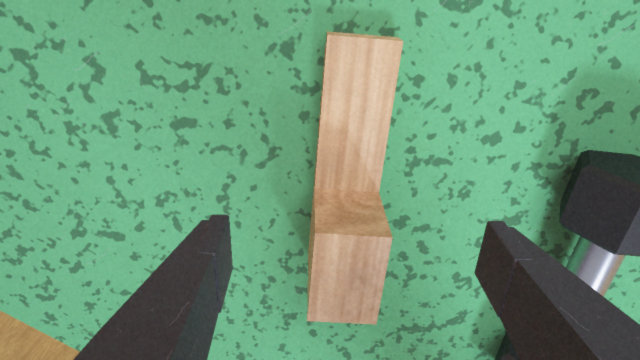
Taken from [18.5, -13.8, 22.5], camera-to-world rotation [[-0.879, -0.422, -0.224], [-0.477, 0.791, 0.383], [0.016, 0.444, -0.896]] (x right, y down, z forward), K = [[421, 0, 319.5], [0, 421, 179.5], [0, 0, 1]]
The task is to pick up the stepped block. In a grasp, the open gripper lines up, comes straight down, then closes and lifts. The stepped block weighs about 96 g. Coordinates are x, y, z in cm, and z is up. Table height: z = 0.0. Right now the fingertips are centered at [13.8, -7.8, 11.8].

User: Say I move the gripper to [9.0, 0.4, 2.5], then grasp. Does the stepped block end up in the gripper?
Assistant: Yes.

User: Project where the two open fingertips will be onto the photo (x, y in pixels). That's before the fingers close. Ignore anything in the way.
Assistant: [277, 283] and [404, 286]

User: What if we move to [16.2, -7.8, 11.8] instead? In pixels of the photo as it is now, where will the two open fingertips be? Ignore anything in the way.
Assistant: [155, 210] and [415, 216]

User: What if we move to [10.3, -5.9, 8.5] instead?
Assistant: [305, 263] and [490, 267]
